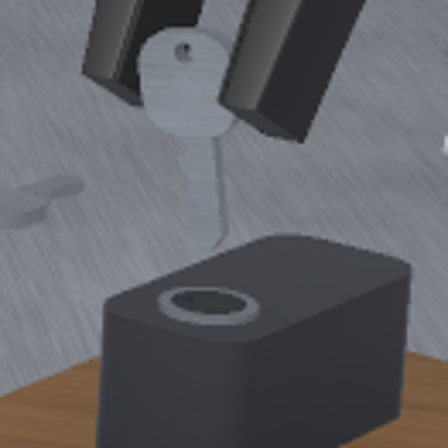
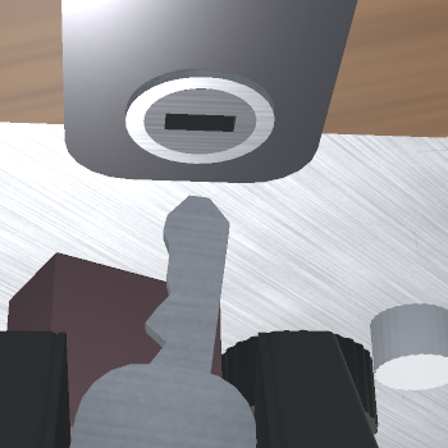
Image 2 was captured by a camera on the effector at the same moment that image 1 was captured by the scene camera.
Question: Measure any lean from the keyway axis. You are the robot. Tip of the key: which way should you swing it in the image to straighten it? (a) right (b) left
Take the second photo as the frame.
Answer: b
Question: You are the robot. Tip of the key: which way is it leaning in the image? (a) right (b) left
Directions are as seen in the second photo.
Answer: a
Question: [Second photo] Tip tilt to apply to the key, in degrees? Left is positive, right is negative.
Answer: +8°
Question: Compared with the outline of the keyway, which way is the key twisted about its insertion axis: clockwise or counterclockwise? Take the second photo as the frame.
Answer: It's twisted counterclockwise.
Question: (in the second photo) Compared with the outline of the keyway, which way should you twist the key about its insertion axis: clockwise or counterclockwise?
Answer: Twist it clockwise.
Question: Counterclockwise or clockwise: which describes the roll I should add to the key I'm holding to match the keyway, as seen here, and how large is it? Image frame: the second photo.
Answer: Clockwise, 3°.
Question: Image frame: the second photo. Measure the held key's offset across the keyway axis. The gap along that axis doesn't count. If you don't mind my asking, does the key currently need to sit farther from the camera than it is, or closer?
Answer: closer
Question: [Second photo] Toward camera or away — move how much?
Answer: 1.4 mm toward the camera.
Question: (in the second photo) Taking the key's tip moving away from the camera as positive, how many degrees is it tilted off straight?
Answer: -4°
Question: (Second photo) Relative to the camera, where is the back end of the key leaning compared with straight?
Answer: Away from the camera
